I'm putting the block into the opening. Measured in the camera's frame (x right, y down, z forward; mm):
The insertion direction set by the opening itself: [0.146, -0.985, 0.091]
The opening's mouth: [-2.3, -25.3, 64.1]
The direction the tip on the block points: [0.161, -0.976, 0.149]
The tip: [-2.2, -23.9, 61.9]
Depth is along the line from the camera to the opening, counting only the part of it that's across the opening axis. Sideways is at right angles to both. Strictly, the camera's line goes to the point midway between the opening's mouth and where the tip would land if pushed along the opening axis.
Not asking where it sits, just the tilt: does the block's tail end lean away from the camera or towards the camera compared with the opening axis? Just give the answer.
towards
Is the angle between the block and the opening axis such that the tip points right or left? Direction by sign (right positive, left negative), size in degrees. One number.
1
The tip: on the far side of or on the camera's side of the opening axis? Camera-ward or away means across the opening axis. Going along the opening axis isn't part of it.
camera's side
